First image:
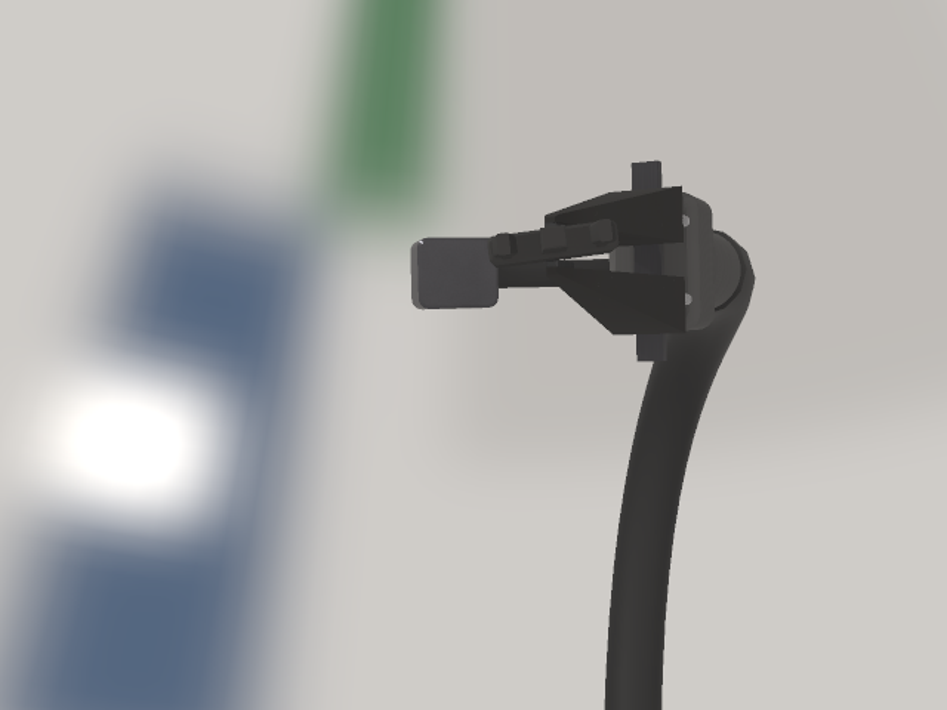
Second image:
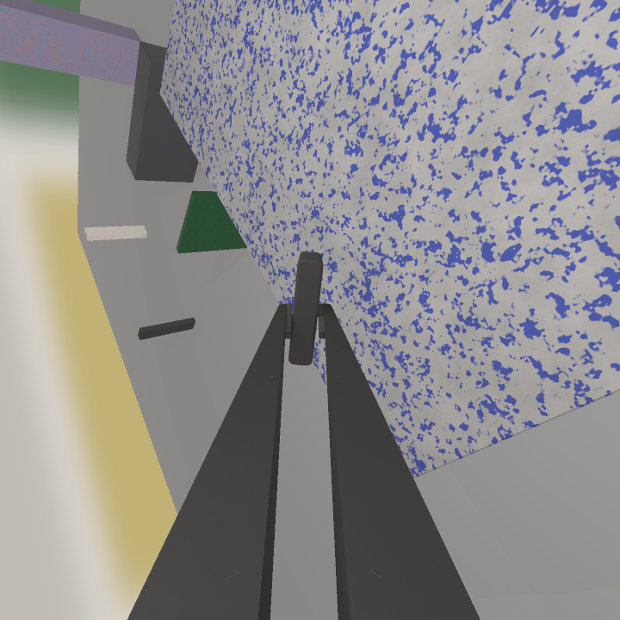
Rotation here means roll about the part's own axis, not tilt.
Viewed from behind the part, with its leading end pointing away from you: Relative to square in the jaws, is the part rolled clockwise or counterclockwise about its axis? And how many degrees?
Clockwise, 5.6°
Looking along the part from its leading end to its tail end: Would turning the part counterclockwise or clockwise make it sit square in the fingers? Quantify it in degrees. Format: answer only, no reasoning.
Clockwise, 5.6°
